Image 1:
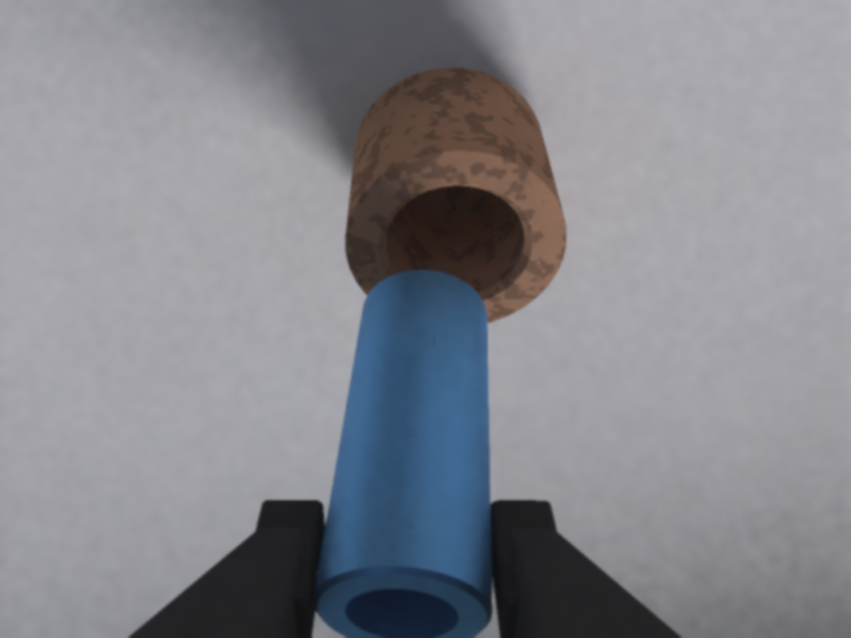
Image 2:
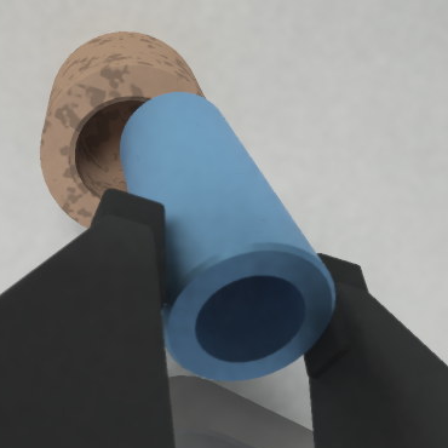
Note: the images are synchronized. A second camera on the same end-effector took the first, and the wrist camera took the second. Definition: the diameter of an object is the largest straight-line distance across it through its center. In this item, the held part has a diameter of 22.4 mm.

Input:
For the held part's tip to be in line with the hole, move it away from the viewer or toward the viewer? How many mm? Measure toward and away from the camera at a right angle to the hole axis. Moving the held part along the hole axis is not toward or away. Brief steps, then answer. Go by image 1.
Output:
Image 1: tip at (424, 318), hole at (455, 248)
Image 2: tip at (175, 148), hole at (132, 160)
Let g be the gap along the axis, d the offset away from image 1's camera, and s the offset to the right in image 1
s ≈ -6.1 mm
In image 1 it looks 11.9 mm out along the axis: 0.61 g + 0.79 d + 0.03 s = 11.9
In image 2 it looks -1.2 mm out along the axis: 0.39 g - 0.85 d - 0.36 s = -1.2
Solving: g = 9.2 mm, d = 8.2 mm
Final answer: 8.2 mm toward
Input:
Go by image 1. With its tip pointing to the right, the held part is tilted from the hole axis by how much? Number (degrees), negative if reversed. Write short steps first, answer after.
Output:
Tip at (424, 318)
50 mm back along its center line: (404, 584)
If it were straight, that would be at (429, 585)
The difference has a component of 25.6 px to the left
At about 7.78 px/mm, that's 25.6 / 7.78 = 3.3 mm
Its tail end leans asin(3.3 / 50) = 4° that way, so its tip points to the right
Final answer: 4
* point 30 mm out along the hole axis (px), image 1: (464, 372)
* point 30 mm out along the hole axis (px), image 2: (141, 227)
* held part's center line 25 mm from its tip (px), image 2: (201, 208)
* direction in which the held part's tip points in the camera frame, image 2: [-0.15, -0.60, 0.79]
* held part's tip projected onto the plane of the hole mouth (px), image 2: (170, 132)
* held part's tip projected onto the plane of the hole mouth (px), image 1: (423, 285)
